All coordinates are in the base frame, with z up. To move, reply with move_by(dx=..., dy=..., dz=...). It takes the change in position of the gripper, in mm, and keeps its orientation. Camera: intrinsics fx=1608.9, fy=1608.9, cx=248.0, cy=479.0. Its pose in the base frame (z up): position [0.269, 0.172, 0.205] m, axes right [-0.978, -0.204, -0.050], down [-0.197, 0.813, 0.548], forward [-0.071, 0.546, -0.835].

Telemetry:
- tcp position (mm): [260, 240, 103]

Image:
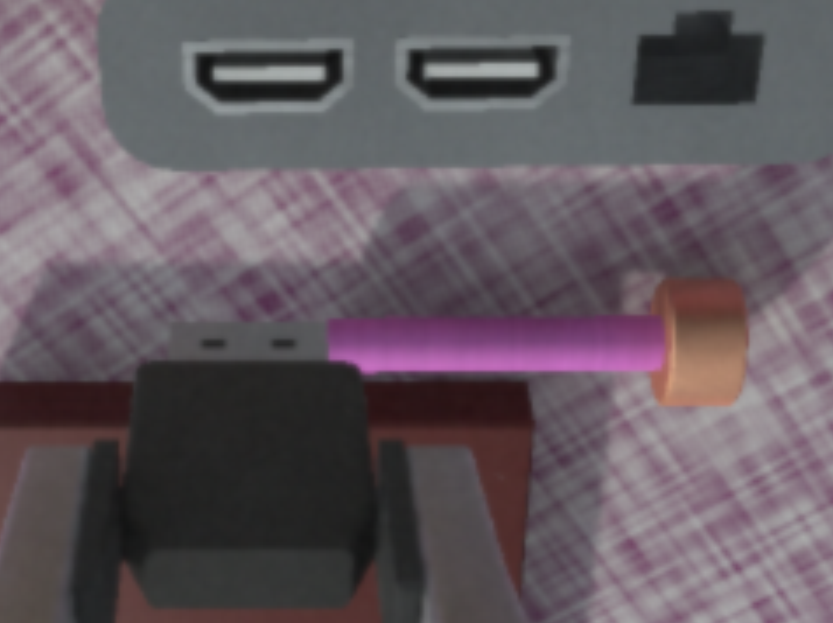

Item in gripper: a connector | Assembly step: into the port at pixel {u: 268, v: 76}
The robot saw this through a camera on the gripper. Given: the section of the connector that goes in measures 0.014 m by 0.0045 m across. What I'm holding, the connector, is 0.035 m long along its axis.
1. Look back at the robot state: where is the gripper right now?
[260, 240, 103]
